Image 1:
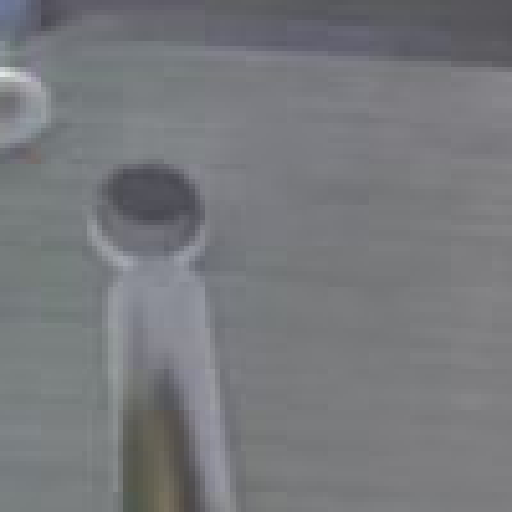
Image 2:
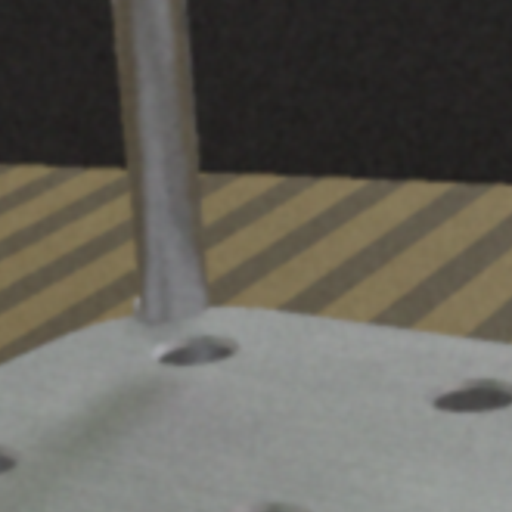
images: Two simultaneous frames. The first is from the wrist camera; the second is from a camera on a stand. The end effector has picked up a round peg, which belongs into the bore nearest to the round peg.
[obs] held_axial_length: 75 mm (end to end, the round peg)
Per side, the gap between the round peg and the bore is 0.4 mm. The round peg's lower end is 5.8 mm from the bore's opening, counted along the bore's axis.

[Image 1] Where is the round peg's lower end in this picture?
[155, 298]
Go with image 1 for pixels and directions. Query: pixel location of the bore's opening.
[149, 217]
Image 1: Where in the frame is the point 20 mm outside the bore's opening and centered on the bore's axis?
[136, 341]
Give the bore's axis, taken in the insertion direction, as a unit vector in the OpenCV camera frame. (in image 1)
[0.02, -0.28, 0.96]
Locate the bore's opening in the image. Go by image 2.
[195, 350]
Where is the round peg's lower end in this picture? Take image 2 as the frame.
[174, 306]
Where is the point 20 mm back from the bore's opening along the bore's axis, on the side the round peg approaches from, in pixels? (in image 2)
[175, 155]
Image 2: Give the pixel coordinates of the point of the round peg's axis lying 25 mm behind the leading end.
[154, 62]
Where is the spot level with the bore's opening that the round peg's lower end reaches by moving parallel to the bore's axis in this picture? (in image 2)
[180, 363]
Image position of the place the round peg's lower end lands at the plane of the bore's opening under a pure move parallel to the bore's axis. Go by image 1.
[158, 264]
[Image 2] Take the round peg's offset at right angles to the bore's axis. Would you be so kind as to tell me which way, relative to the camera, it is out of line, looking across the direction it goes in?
Toward the camera
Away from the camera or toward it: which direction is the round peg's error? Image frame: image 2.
Toward the camera.
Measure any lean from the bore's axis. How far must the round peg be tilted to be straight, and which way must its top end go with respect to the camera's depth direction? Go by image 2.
6.2 degrees, top end away from the camera
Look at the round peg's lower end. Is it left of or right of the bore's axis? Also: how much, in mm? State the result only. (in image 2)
Left, 2 mm
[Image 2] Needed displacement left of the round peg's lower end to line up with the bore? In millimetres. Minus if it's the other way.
-2
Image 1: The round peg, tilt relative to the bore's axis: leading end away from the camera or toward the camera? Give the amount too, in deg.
Toward, 3.9 degrees
